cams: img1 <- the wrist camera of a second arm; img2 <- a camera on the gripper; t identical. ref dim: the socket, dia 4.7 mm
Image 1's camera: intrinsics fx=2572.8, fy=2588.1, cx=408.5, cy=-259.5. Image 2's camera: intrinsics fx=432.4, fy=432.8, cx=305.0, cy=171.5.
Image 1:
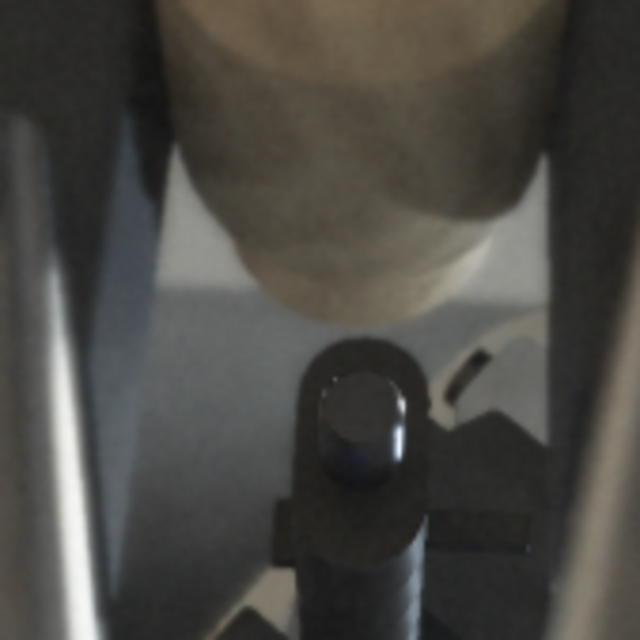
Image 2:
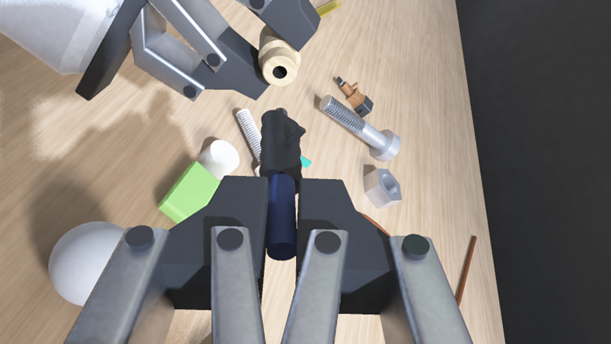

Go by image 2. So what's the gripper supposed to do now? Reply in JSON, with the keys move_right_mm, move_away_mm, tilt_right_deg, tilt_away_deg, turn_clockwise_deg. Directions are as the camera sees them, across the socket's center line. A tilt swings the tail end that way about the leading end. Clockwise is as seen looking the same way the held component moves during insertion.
{"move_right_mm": 0.0, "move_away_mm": 0.1, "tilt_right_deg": 0, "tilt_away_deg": 0, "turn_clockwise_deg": 0}
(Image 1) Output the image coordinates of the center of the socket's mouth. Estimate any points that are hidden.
[361, 200]
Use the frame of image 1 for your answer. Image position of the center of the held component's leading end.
[361, 406]
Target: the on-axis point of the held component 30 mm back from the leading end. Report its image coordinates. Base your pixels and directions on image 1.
[360, 607]
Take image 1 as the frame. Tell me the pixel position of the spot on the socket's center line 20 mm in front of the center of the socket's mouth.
[360, 391]
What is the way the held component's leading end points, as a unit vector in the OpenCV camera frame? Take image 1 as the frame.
[0.02, -0.58, -0.81]
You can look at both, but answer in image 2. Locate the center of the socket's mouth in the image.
[279, 72]
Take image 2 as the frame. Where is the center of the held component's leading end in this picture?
[280, 112]
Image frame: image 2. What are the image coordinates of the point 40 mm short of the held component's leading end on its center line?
[281, 224]
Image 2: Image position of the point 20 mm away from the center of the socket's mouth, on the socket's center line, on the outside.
[280, 109]
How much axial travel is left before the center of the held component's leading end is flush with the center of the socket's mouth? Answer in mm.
21.7 mm
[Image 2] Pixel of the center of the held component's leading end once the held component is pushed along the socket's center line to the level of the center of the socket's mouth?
[279, 72]
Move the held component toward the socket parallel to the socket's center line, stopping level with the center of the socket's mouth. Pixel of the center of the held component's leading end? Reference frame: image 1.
[362, 200]
